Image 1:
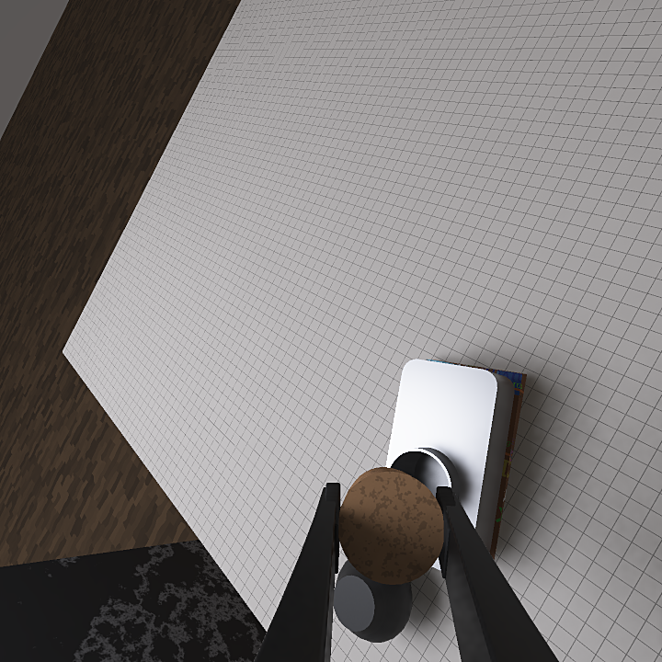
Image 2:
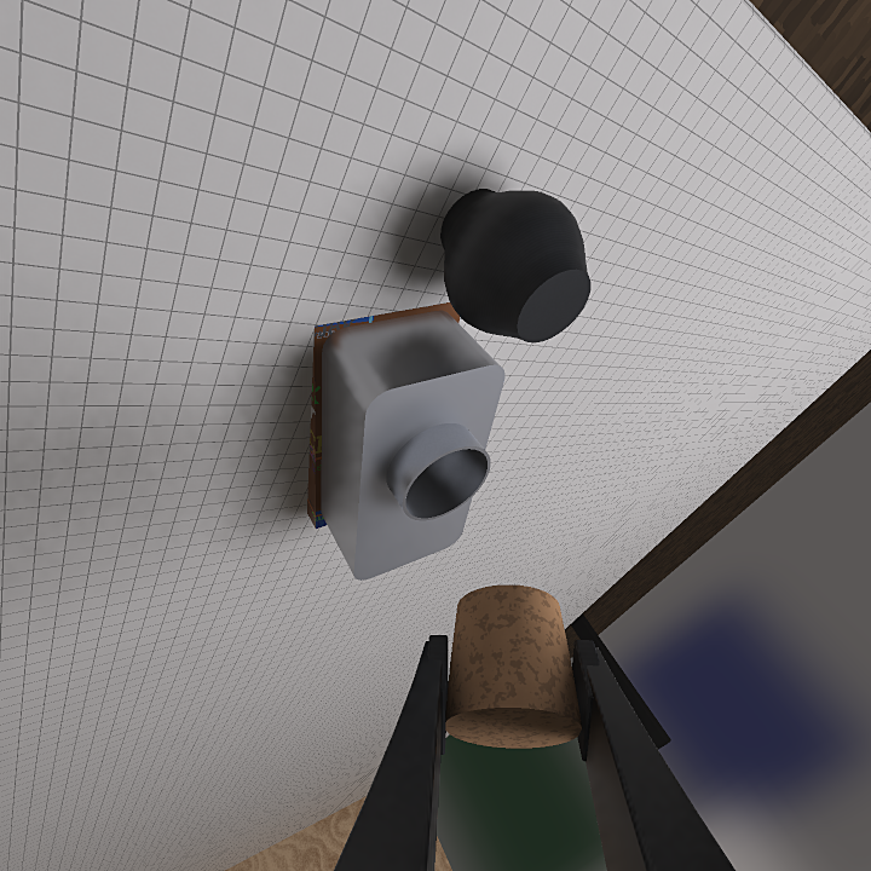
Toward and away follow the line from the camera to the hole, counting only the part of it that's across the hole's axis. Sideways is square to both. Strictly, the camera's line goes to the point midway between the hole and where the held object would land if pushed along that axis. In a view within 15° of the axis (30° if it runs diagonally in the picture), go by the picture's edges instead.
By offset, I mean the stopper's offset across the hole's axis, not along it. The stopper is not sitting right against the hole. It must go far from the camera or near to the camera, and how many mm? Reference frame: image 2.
Far from the camera, by 4.3 mm.

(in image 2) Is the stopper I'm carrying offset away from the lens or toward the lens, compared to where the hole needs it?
It's offset toward the lens.

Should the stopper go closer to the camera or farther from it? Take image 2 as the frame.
Farther

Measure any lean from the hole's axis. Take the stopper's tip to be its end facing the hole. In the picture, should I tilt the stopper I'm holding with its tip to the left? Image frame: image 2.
Yes

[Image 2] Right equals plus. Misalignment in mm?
-7.2 mm

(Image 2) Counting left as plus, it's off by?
7.2 mm

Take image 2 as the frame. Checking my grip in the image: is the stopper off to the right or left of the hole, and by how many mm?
Left, 7.2 mm
